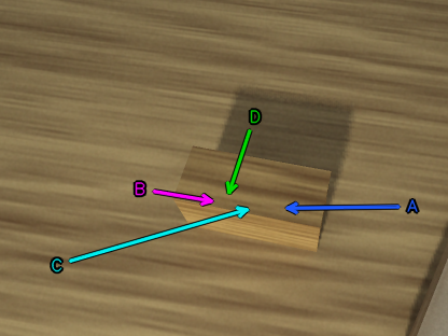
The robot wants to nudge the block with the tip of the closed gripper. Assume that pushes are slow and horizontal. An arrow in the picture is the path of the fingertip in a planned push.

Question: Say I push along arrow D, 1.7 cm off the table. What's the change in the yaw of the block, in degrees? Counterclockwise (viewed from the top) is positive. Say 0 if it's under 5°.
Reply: 32
